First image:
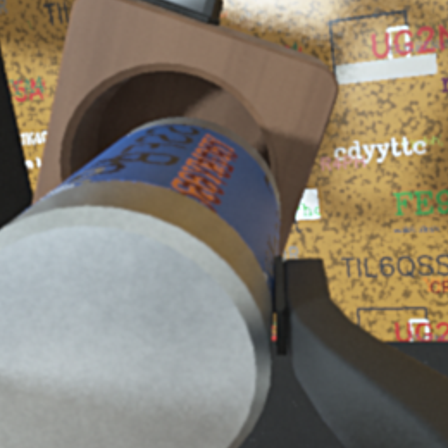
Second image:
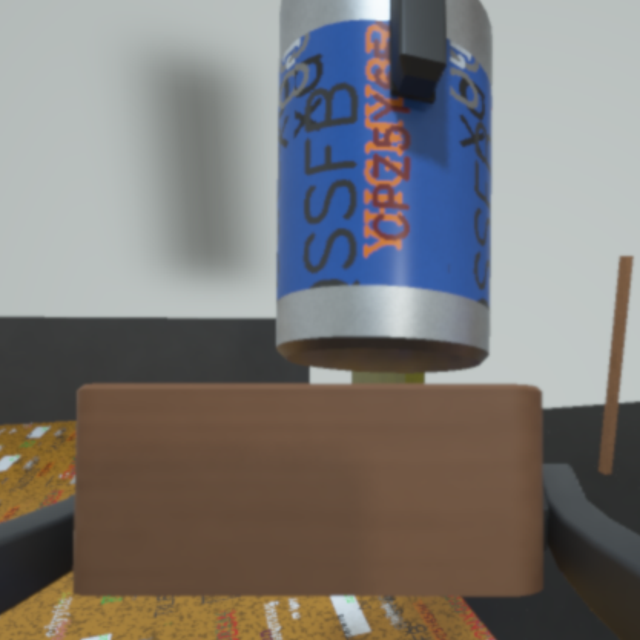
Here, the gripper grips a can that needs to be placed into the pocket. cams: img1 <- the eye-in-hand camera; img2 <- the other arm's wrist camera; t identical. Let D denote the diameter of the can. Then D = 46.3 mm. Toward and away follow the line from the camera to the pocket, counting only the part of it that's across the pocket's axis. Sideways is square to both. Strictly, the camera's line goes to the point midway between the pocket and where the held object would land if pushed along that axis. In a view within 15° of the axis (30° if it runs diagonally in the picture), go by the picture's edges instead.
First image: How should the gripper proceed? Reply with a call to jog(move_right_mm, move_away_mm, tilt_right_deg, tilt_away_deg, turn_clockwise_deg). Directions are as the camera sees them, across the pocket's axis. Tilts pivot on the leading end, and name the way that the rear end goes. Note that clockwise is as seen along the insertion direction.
jog(-8.1, -2.6, 1, -1, 0)
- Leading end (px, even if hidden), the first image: (188, 207)
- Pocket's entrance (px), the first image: (170, 174)
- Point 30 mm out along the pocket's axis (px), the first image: (147, 209)
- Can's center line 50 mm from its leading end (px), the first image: (143, 294)
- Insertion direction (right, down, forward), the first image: [-0.03, -0.33, 0.94]
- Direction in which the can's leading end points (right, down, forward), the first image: [0.00, -0.33, 0.95]
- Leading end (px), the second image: (385, 363)
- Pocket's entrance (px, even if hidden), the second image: (360, 401)
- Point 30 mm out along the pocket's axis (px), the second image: (361, 259)
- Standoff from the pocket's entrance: 9.2 mm
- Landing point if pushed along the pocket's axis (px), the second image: (385, 404)
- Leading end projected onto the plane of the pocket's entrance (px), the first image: (193, 197)

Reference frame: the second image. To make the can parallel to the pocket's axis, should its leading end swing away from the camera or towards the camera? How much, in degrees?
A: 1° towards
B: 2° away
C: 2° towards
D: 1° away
C

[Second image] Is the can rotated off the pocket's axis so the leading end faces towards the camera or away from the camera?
Away
